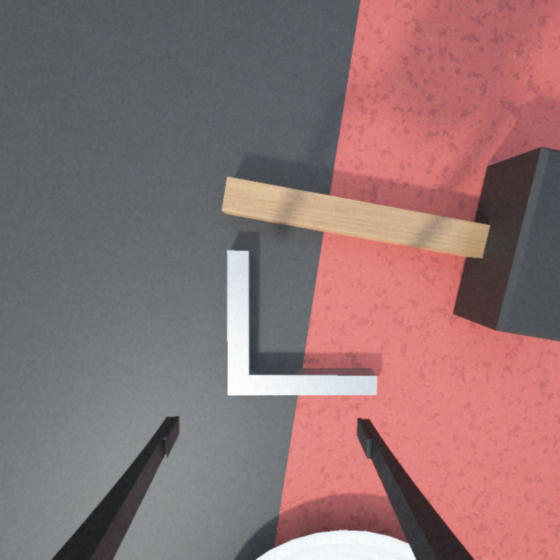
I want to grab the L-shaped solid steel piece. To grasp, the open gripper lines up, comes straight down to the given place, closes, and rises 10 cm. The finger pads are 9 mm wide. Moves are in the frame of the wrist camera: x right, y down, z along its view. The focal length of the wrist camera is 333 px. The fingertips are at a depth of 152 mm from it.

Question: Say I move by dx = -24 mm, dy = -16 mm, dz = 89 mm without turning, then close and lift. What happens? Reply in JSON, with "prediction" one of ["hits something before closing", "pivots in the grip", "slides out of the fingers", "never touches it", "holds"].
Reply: {"prediction": "holds"}

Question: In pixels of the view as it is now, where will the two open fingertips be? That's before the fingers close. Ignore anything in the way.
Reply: (183, 349) and (294, 350)

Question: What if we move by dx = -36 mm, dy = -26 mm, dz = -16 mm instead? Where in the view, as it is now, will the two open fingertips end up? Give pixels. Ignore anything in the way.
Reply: (79, 376) and (278, 379)

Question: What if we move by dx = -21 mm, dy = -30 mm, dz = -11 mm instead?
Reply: (121, 365) and (312, 367)
